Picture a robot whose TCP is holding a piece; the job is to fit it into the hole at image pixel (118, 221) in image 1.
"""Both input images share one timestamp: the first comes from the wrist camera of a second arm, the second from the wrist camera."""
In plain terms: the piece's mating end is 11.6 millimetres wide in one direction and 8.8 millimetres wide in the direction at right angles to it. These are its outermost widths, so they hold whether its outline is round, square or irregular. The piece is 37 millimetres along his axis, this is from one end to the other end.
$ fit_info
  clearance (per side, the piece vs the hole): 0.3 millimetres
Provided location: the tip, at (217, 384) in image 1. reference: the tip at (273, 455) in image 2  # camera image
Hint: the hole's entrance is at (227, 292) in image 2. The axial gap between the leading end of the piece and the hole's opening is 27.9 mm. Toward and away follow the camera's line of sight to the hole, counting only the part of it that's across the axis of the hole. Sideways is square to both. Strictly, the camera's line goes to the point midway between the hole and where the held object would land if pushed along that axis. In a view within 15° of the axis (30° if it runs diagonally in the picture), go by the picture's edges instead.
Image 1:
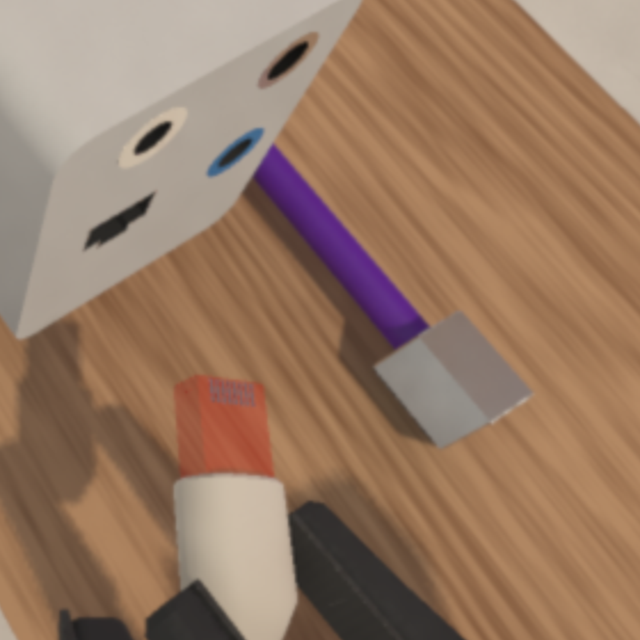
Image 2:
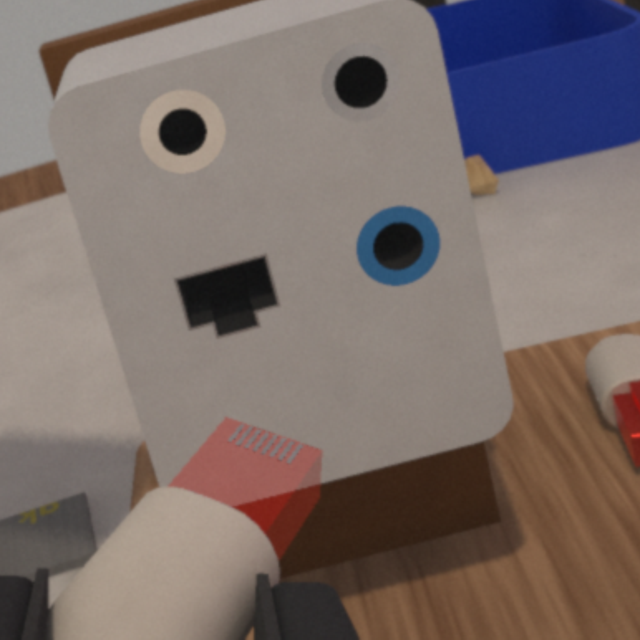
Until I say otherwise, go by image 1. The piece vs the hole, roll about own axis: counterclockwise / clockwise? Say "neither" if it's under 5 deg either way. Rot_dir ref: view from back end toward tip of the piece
clockwise

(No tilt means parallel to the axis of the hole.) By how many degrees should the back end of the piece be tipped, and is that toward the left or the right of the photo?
31°, toward the right.

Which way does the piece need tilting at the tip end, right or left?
Left

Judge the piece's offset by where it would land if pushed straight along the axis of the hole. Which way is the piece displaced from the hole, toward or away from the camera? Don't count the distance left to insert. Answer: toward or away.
away

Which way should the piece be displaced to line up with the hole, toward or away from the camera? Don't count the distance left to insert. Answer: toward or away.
toward
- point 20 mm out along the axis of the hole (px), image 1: (200, 323)
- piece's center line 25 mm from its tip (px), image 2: (158, 610)
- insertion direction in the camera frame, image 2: [-0.03, -0.27, 0.96]
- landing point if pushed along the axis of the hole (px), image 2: (245, 351)
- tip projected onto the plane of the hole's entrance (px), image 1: (109, 247)
